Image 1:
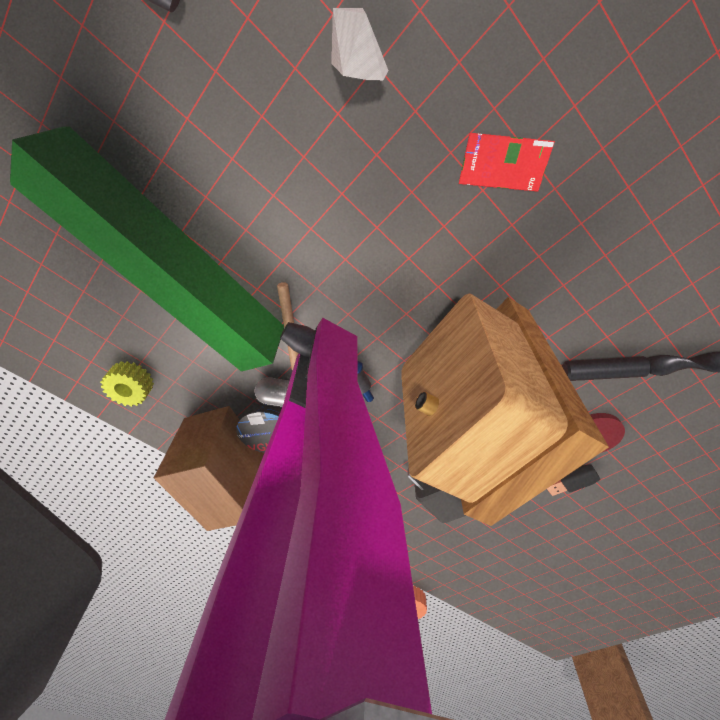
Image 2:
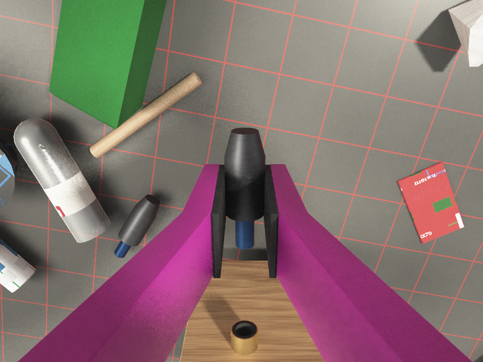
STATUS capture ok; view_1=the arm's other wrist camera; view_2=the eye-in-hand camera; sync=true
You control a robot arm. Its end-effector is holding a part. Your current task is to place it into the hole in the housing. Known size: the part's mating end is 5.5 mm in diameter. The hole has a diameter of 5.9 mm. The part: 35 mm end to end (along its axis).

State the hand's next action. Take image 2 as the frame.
It's lined up and straight, so guide it straight in.
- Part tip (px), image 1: (360, 369)
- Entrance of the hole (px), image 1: (420, 400)
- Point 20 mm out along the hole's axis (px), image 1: (382, 380)
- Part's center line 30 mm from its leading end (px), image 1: (294, 335)
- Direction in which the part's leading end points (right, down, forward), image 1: [0.85, 0.44, 0.29]
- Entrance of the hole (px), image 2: (244, 329)
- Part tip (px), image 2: (244, 246)
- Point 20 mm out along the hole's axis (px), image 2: (244, 277)
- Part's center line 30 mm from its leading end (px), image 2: (244, 147)
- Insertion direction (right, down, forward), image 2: [0.00, 0.93, 0.38]
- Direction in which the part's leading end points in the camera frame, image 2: [0.00, 0.93, 0.38]
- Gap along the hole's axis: 30.6 mm
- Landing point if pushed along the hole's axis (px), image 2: (244, 329)
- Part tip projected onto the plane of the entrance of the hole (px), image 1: (421, 400)
